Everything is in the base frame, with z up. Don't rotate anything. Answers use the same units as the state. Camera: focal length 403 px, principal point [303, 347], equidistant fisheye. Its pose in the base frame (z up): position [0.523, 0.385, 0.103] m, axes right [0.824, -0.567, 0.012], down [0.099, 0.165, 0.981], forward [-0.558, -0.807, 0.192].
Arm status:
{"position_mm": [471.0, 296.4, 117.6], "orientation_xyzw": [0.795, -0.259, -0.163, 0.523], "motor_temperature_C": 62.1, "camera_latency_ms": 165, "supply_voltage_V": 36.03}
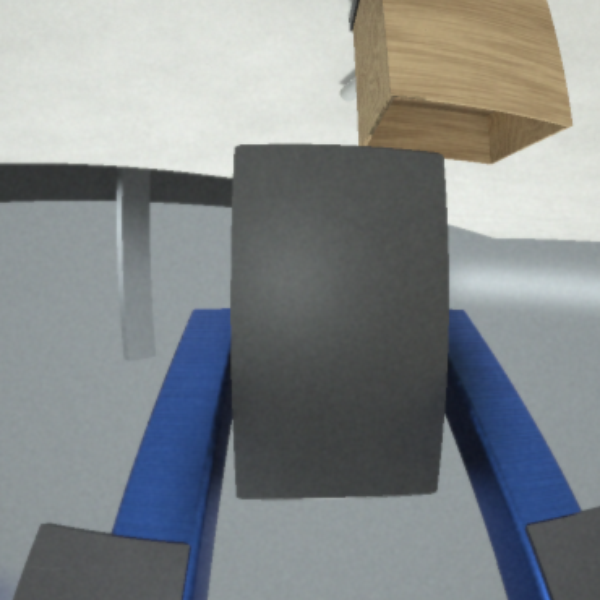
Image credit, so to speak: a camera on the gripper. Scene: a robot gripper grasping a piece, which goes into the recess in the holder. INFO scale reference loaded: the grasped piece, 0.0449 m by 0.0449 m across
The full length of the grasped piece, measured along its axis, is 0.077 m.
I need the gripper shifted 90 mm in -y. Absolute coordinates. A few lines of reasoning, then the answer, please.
Now at [471.0, 296.4, 117.6]
Move by [0.0, -90.0, 0.0]
x: 471.0 + 0.0 = 471.0
y: 296.4 - 90.0 = 206.4
z: 117.6 + 0.0 = 117.6
So: [471.0, 206.4, 117.6]

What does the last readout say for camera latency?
165 ms
